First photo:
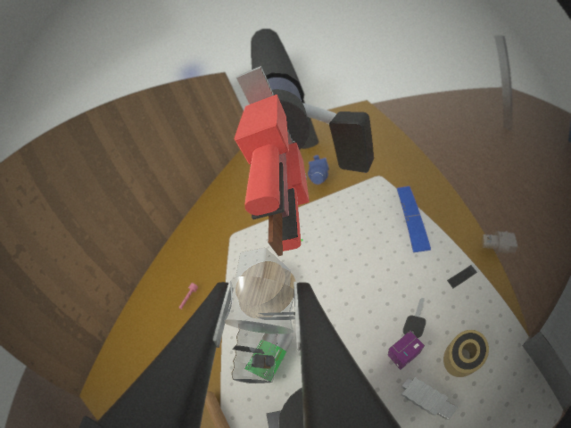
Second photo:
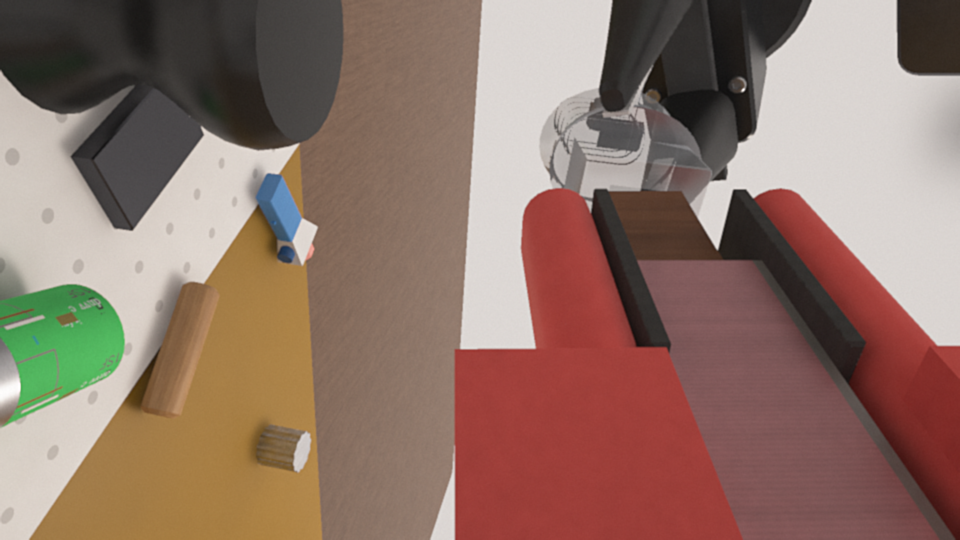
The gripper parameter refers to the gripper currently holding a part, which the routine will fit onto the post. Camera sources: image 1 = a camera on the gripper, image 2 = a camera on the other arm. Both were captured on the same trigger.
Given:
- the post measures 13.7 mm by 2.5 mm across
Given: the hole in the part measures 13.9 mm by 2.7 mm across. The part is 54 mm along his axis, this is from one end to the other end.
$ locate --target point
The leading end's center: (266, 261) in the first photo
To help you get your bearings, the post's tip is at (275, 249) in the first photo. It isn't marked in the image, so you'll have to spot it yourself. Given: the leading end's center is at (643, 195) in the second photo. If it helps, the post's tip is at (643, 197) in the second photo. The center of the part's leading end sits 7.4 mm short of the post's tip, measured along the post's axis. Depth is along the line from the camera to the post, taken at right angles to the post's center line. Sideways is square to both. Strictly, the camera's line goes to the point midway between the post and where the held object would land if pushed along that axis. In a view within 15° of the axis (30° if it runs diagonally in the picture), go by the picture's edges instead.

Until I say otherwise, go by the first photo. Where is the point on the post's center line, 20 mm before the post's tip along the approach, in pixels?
(275, 287)
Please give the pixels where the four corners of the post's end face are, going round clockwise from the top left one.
(267, 242), (272, 241), (282, 255), (278, 256)
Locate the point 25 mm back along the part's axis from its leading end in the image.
(260, 314)
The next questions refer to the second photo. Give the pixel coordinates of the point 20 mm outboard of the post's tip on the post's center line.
(621, 152)
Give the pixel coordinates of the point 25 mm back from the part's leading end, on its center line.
(614, 153)
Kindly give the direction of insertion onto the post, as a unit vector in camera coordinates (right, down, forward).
[0.03, 0.55, -0.83]
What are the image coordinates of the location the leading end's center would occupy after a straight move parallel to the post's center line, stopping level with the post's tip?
(652, 213)
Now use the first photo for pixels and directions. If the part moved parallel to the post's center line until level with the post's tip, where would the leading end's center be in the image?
(267, 248)
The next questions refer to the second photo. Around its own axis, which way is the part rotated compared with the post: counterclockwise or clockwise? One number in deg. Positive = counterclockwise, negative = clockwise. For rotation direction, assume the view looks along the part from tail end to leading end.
7
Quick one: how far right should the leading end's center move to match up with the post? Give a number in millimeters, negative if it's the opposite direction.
0
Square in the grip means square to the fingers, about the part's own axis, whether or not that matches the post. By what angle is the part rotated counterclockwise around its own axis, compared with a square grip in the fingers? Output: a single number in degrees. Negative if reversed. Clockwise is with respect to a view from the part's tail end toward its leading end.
26
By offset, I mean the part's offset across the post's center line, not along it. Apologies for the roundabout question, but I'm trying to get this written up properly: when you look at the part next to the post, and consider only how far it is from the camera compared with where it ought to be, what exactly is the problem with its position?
It's too far from the camera
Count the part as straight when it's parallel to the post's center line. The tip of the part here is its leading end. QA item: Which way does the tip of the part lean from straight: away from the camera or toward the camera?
The tip leans 4° toward the camera.
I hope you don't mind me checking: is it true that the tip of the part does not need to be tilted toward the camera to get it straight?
Yes
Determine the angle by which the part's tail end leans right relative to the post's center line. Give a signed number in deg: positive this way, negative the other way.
-4
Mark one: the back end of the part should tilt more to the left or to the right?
right
